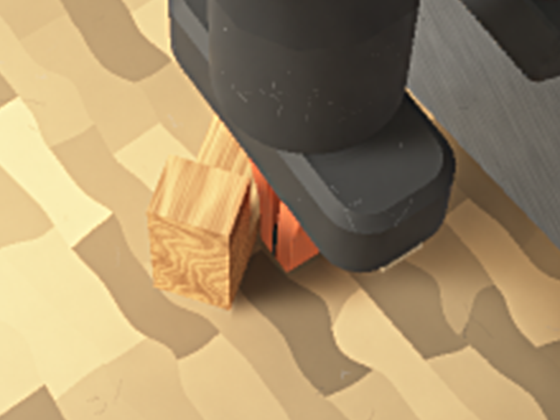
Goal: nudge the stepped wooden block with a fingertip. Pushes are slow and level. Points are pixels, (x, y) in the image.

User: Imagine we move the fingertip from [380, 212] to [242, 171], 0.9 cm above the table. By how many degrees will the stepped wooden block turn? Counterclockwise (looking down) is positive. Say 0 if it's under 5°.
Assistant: 33

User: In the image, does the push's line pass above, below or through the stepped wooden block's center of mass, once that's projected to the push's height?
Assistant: Above it

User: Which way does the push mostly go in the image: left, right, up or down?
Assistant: left
